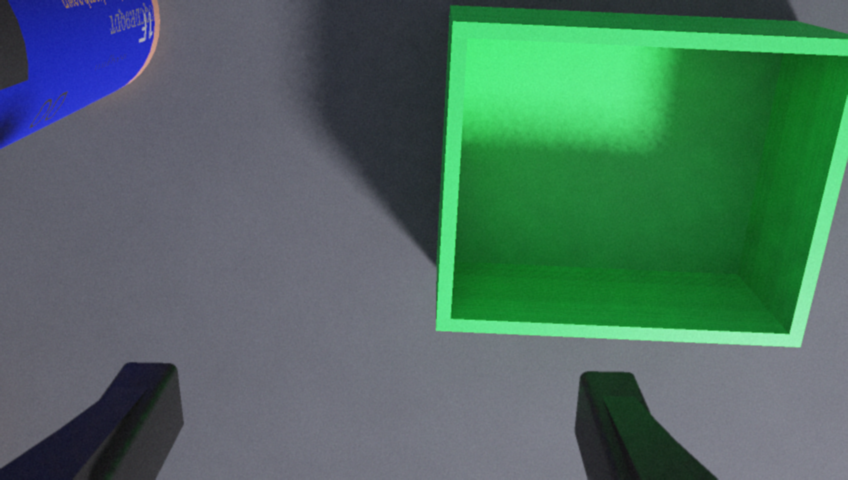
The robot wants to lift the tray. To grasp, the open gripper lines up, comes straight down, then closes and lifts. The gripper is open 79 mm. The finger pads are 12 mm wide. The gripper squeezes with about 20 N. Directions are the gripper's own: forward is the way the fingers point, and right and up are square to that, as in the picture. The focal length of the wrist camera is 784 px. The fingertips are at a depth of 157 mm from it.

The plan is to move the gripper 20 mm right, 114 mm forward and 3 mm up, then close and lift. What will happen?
It's held firmly, and lifts cleanly.

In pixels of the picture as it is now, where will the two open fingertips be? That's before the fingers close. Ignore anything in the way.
[344, 199] and [581, 204]

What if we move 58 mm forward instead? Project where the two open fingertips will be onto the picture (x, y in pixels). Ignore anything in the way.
[246, 276] and [540, 281]
